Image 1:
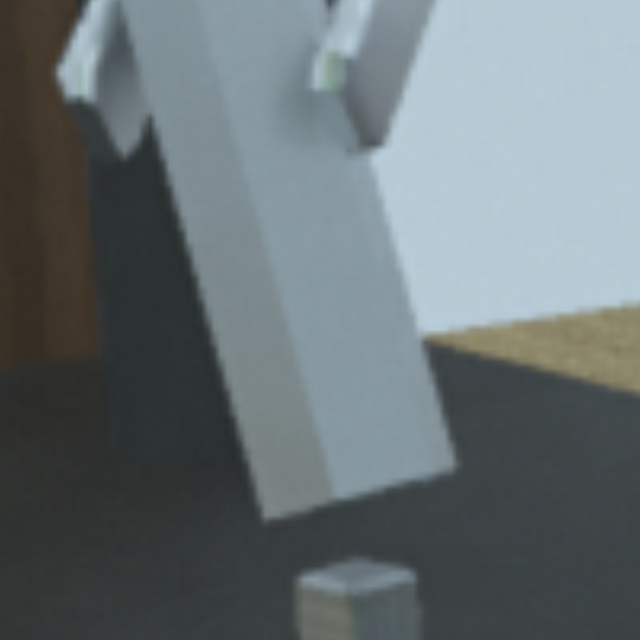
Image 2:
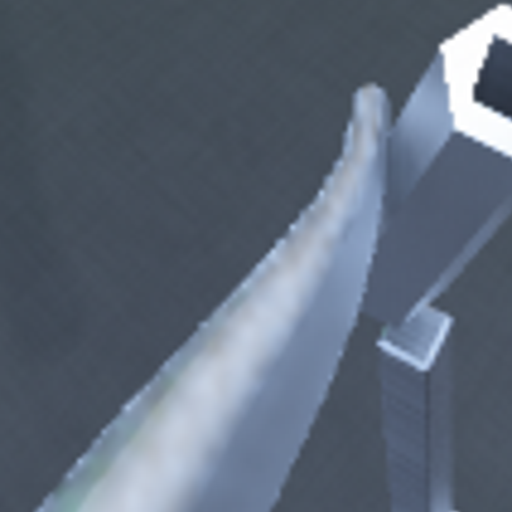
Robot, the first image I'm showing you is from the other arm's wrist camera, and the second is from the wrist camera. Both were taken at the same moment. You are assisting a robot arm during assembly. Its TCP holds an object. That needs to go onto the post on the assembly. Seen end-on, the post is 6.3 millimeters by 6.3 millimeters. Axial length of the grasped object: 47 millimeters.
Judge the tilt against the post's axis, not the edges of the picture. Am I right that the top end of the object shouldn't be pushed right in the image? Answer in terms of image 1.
No
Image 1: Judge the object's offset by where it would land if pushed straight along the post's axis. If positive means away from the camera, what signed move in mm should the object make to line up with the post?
+5.4 mm
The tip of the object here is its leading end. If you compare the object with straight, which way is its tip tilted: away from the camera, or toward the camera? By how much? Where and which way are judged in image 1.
Toward the camera, 13 degrees
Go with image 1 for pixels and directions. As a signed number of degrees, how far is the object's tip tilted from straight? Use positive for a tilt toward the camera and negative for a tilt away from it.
+13°
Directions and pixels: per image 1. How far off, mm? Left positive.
-0.9 mm
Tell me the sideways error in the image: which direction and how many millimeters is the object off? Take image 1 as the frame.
Right, 0.9 mm
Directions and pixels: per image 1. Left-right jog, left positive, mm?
0.9 mm
